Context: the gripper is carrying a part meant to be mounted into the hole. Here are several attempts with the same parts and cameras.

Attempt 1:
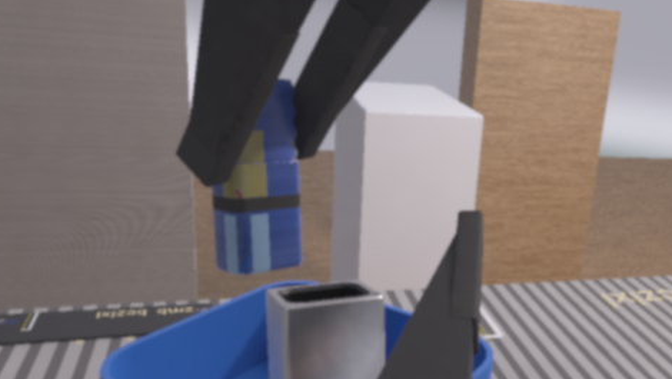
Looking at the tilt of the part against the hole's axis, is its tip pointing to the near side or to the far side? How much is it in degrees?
0°

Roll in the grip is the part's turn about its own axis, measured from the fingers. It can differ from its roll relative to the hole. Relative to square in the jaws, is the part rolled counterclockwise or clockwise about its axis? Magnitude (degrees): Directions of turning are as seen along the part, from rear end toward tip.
13° clockwise

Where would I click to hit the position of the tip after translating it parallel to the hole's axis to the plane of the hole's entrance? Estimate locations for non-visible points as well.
x=261, y=295

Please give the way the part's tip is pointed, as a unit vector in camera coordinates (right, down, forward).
[-0.01, 0.99, 0.17]

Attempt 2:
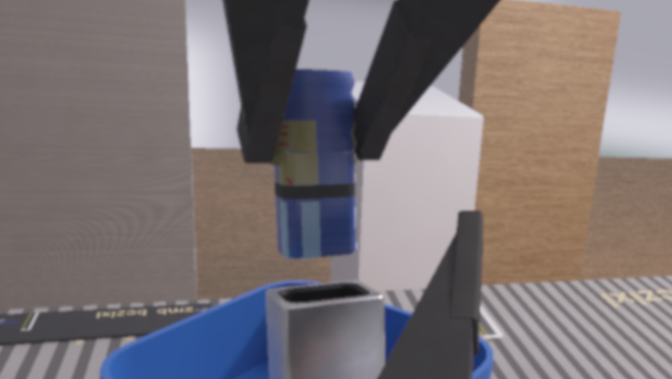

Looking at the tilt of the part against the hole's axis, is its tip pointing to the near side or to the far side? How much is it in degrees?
0°

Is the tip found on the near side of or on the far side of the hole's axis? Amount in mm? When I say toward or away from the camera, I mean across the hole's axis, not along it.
2.6 mm to the far side

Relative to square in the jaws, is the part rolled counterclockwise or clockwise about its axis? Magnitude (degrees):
1° clockwise

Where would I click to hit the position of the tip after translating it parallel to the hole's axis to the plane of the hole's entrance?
x=318, y=289

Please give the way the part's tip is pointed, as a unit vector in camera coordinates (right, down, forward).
[-0.02, 0.99, 0.17]

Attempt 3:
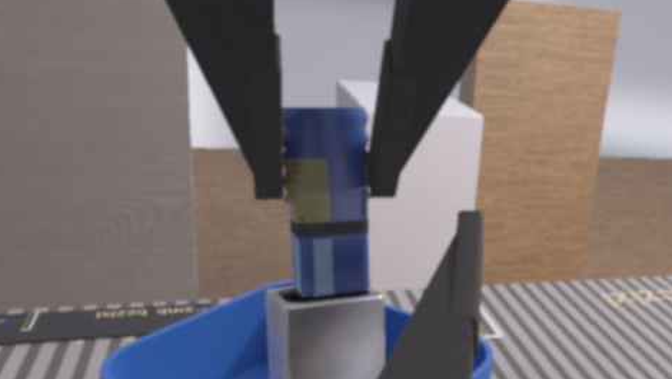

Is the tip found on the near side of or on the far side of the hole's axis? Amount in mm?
0.8 mm to the far side

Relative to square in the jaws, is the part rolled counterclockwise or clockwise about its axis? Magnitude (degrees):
7° counterclockwise

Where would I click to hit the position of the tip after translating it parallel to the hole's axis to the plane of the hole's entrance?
x=332, y=291

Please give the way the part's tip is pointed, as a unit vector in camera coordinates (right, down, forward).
[0.00, 0.99, 0.17]

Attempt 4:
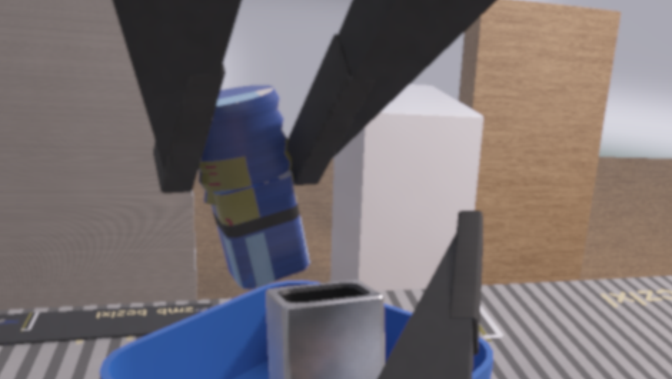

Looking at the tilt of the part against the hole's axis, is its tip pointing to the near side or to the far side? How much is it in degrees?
19° to the far side

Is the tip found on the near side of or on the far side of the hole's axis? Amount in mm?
3.7 mm to the far side

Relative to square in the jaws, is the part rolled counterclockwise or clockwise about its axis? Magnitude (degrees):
2° counterclockwise

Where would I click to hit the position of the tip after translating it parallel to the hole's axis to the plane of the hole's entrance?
x=271, y=291

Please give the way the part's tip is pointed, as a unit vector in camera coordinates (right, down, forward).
[0.03, 0.87, 0.49]

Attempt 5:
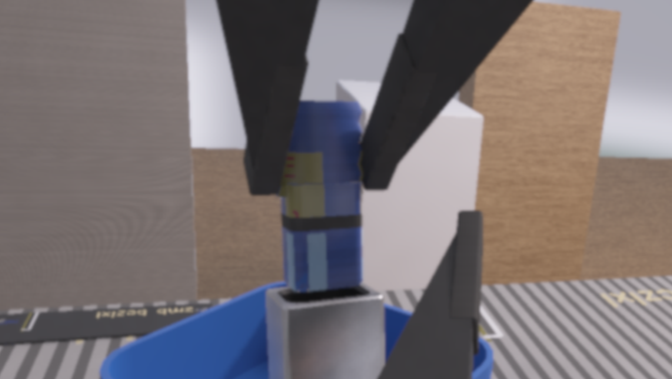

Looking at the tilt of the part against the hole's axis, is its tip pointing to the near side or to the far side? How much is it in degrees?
0°

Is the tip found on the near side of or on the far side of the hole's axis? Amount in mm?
0.0 mm

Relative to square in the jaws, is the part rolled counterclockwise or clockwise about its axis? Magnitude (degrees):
0°

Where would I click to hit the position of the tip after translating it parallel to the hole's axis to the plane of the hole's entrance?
x=324, y=292

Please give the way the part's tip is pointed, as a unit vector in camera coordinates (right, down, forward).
[-0.01, 0.99, 0.17]

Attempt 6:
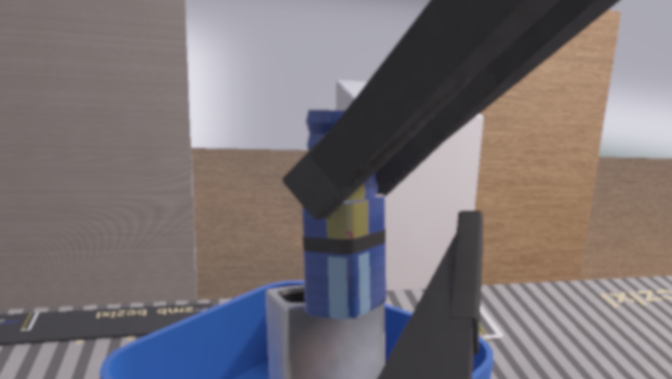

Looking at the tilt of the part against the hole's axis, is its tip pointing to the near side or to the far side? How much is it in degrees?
0°

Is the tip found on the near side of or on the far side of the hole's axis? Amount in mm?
15.6 mm to the near side

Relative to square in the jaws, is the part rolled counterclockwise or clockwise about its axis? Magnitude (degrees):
6° clockwise

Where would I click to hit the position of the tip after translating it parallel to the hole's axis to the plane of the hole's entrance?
x=347, y=308

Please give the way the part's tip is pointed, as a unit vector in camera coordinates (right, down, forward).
[-0.01, 0.99, 0.17]

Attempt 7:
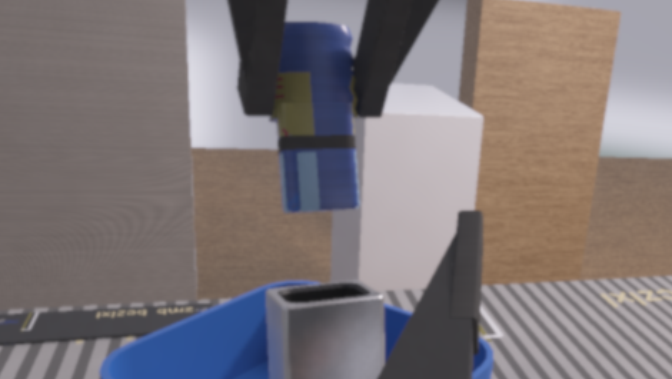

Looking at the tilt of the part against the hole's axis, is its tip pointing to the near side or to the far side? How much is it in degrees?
9° to the near side

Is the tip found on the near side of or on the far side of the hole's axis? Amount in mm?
0.1 mm to the far side

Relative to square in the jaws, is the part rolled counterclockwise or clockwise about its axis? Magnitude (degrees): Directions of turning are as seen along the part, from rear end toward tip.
9° clockwise

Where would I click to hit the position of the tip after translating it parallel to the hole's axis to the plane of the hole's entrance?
x=323, y=292

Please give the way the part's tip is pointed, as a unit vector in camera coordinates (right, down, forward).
[0.06, 1.00, 0.03]

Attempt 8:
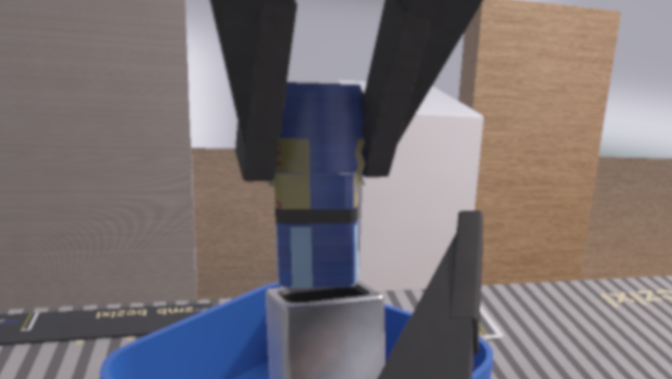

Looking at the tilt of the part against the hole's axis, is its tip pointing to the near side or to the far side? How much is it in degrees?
2° to the far side

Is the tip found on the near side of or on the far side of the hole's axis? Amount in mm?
11.9 mm to the near side

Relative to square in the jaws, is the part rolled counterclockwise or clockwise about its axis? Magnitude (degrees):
20° clockwise

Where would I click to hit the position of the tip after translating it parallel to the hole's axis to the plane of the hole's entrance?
x=320, y=305

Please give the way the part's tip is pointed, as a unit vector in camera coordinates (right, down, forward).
[-0.03, 0.98, 0.19]
